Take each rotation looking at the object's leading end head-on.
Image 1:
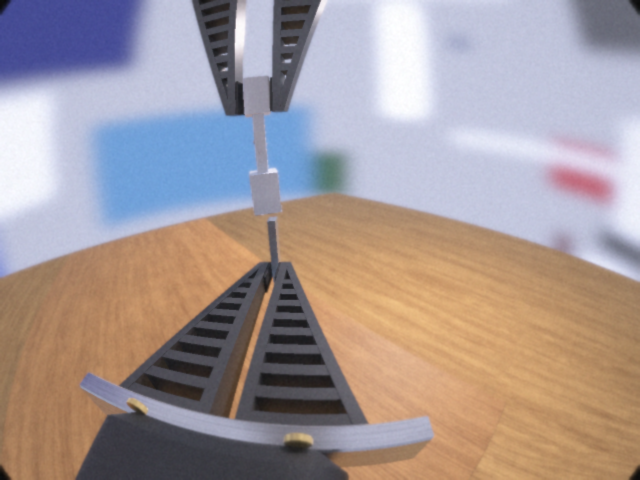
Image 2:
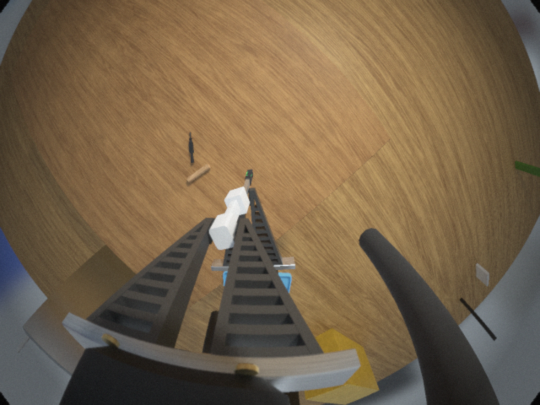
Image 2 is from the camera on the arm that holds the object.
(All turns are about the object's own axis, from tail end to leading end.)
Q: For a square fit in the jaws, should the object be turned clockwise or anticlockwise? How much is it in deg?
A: Anticlockwise, 18°
